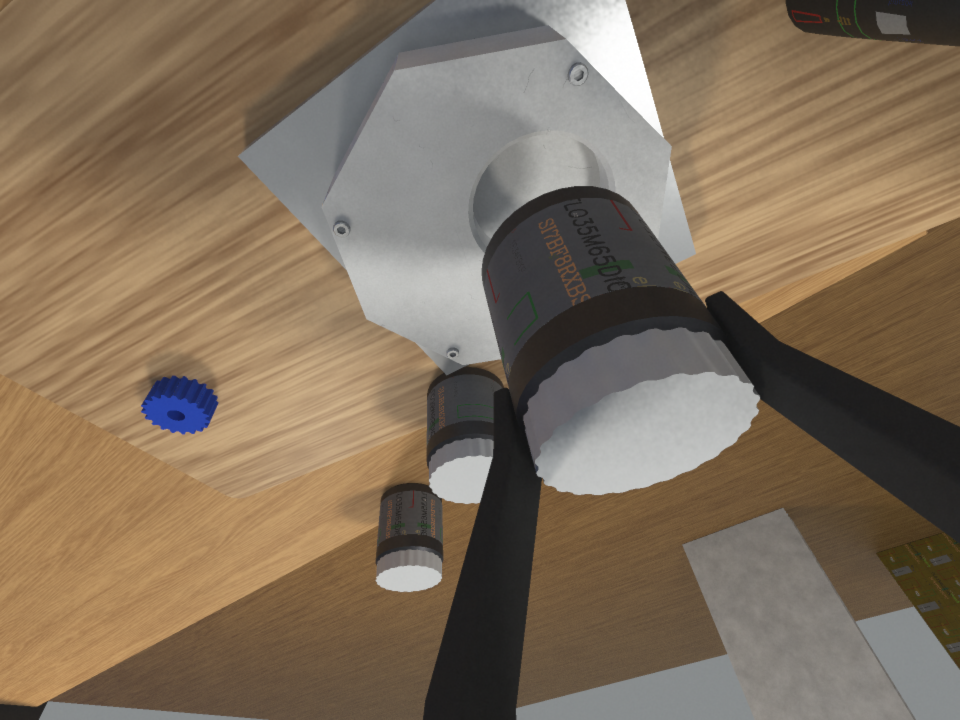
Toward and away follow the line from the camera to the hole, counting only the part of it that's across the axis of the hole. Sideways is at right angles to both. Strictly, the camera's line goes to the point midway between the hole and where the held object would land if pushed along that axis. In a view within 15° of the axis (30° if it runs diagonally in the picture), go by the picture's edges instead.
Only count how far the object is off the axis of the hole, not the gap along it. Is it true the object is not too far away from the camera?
Yes

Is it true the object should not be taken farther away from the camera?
No

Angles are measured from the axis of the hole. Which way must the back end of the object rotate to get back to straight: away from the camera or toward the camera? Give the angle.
Toward the camera, 7°

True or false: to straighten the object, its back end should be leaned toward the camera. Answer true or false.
true

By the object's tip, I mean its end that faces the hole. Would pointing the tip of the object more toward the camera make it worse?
Yes
